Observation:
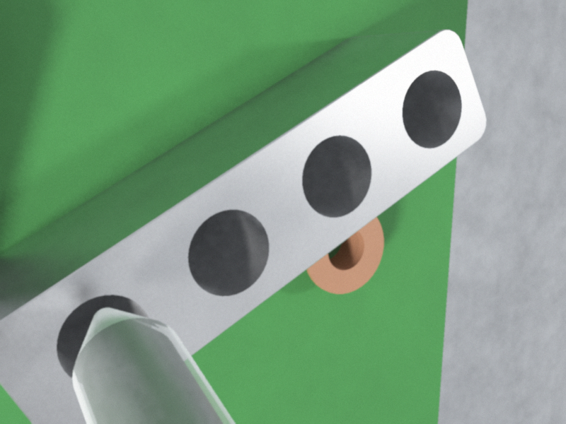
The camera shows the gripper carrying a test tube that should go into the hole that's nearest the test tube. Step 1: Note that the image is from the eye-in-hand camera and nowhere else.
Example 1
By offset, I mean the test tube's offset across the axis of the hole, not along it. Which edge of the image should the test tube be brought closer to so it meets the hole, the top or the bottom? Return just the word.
bottom
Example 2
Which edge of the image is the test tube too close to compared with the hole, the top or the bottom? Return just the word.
top
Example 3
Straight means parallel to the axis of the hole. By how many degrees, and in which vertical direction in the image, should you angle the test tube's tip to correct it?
10.5° down
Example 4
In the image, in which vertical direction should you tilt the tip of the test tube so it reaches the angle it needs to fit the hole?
Down
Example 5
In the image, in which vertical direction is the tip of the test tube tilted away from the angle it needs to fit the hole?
Up
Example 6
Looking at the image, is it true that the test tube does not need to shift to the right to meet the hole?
No
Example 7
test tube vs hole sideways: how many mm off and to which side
3 mm, left
